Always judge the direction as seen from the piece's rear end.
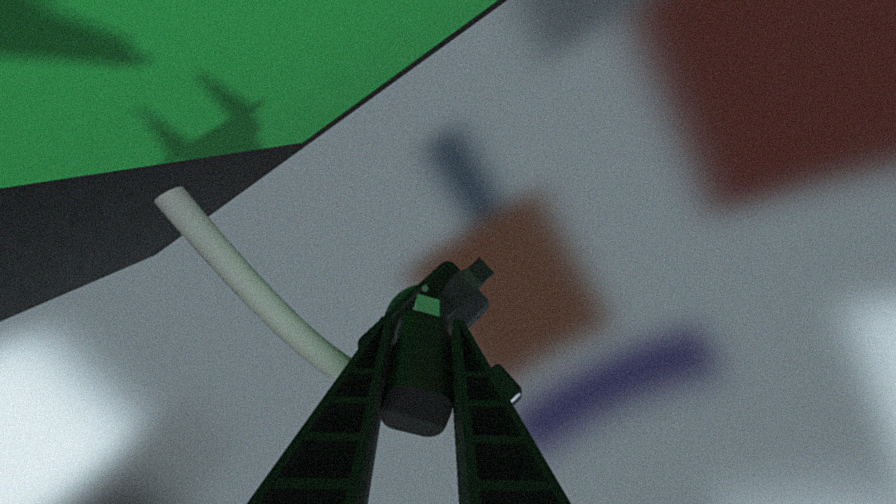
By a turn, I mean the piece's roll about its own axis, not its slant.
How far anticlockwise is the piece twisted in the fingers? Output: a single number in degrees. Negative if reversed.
-14
